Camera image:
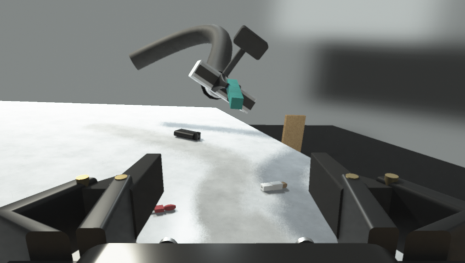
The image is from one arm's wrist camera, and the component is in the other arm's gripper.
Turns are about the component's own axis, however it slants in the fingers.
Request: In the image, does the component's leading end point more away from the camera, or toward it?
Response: Toward
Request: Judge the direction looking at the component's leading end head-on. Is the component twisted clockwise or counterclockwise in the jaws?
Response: Counterclockwise
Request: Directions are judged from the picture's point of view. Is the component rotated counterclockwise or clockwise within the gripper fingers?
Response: Counterclockwise
